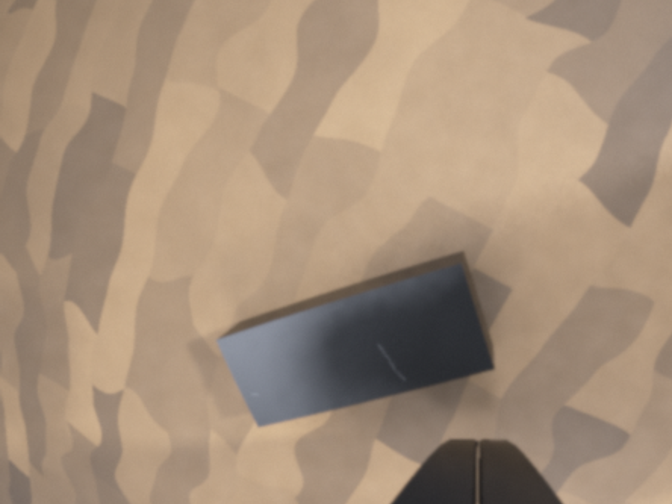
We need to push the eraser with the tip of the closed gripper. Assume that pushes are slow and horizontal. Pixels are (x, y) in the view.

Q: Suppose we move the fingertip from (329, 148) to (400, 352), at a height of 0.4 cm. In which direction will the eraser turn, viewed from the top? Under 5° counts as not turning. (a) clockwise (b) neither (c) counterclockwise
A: a
